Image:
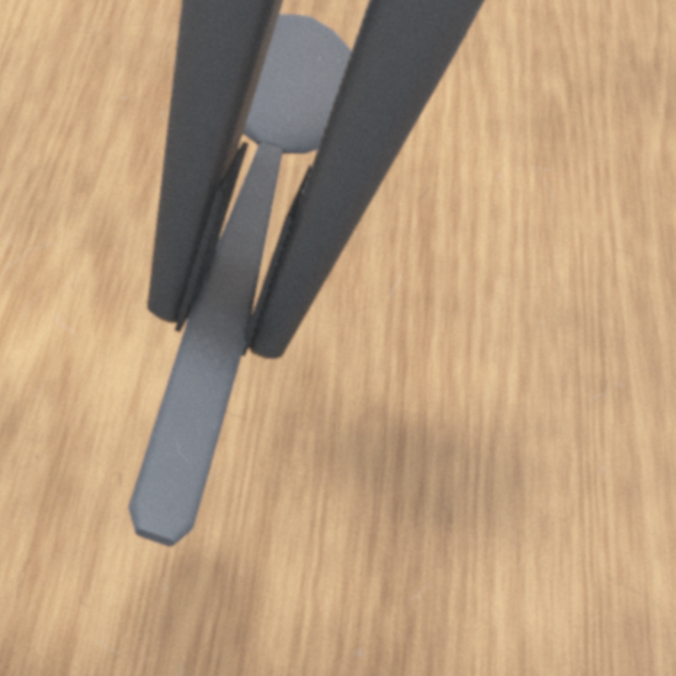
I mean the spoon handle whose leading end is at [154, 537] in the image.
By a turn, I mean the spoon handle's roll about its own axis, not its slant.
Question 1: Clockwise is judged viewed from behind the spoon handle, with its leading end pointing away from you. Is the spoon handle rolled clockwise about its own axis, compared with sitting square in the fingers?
no
